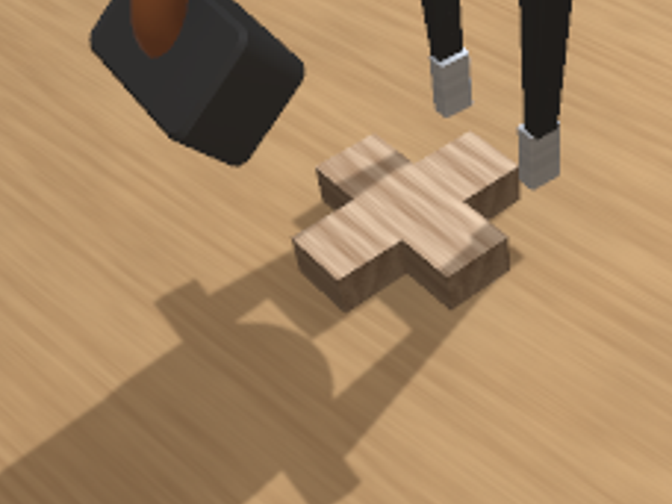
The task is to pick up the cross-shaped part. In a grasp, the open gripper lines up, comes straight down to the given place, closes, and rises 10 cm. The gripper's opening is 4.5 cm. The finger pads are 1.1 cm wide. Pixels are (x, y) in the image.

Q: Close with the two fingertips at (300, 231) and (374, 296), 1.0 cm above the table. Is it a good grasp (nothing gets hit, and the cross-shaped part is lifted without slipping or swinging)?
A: Yes.
